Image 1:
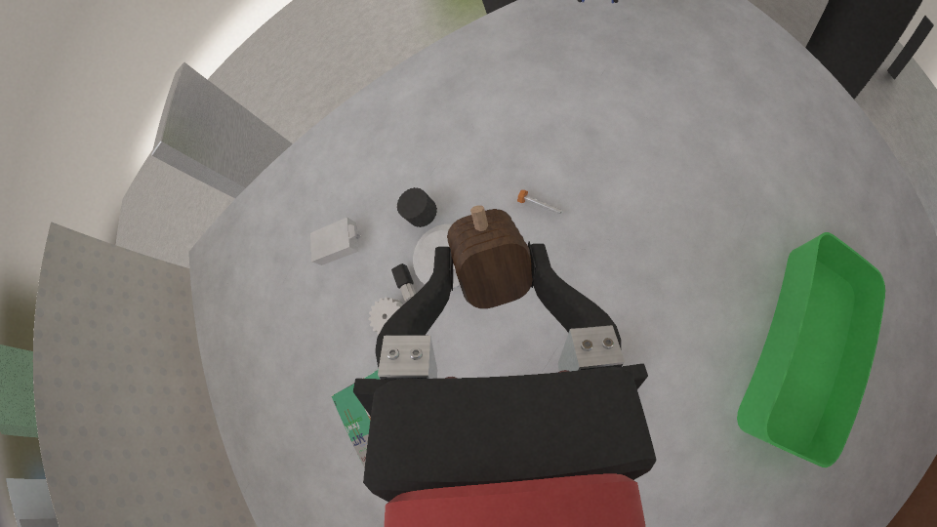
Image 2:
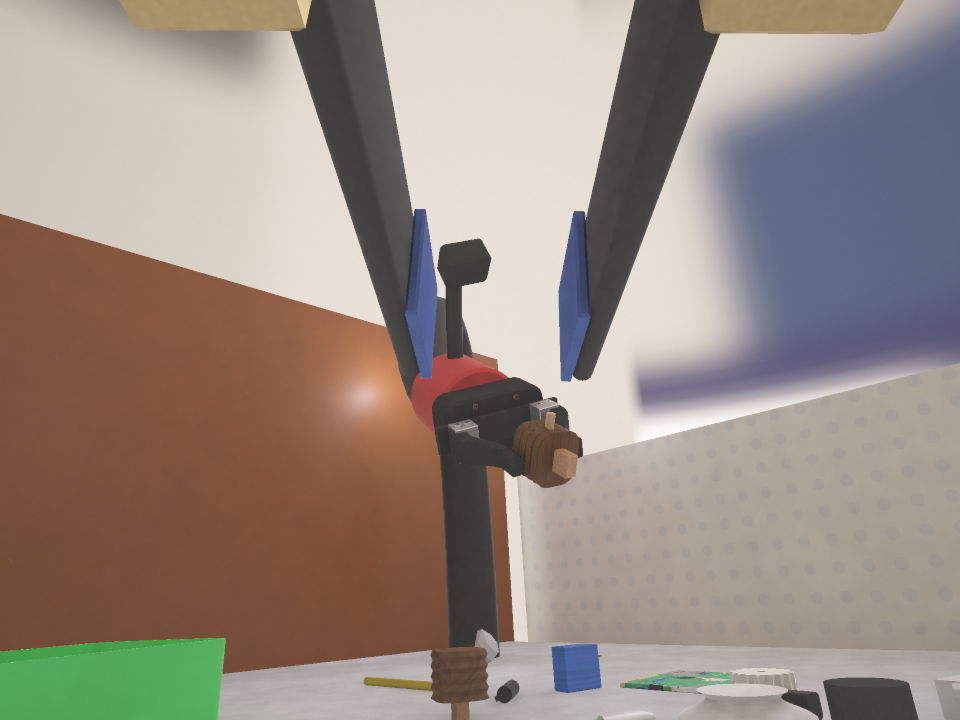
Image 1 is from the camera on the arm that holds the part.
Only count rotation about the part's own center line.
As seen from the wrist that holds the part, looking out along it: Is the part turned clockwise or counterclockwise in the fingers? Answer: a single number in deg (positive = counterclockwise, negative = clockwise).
11
